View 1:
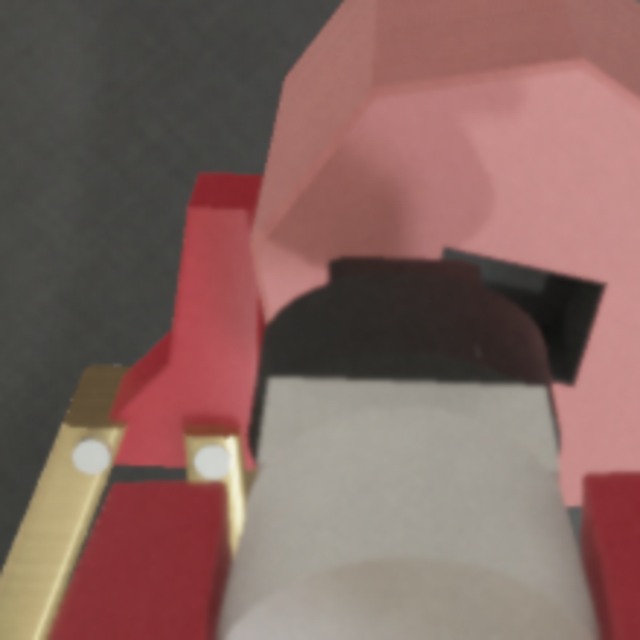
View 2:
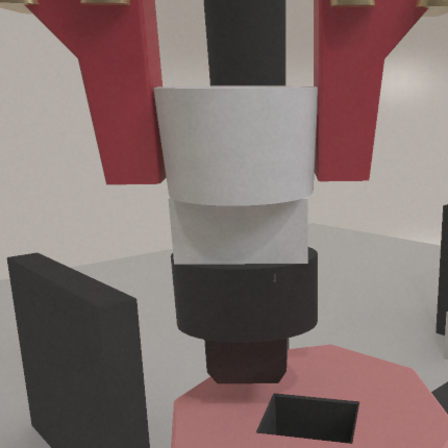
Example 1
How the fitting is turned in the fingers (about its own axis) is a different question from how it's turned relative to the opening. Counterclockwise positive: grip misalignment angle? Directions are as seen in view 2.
-4°
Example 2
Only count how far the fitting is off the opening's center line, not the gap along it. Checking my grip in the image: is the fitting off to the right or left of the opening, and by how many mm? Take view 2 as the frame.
Left, 12.2 mm
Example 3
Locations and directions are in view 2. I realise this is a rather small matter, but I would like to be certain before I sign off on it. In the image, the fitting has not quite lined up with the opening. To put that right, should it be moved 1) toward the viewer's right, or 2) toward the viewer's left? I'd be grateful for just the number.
1
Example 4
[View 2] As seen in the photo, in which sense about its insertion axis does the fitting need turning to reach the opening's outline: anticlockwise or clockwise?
clockwise
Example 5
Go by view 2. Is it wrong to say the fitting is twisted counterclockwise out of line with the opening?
No
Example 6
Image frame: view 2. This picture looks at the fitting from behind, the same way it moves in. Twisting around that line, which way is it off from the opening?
Counterclockwise.
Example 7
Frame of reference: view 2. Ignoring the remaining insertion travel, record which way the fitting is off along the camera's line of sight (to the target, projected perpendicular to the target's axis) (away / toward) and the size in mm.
Away, 7.3 mm
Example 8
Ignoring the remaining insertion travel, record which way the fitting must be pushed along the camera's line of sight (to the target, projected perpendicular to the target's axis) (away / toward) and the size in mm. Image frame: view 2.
Toward, 7.3 mm
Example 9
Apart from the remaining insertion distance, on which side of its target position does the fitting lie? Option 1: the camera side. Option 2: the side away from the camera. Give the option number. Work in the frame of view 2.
2
